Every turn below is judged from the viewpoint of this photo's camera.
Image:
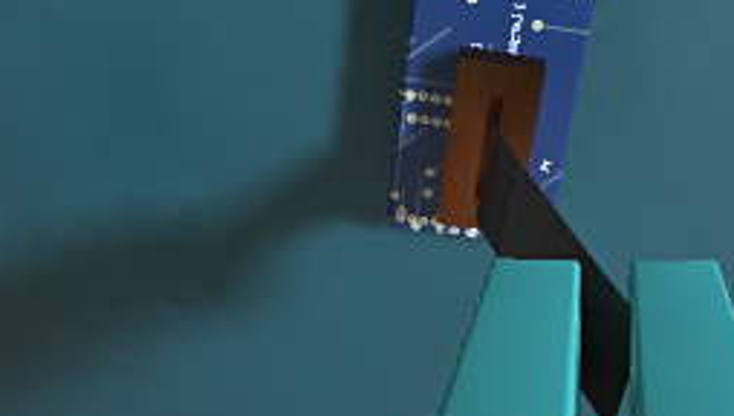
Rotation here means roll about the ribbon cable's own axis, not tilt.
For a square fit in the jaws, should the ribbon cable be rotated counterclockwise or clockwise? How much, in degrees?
counterclockwise, 14.1°
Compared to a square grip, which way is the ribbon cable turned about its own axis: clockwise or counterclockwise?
clockwise
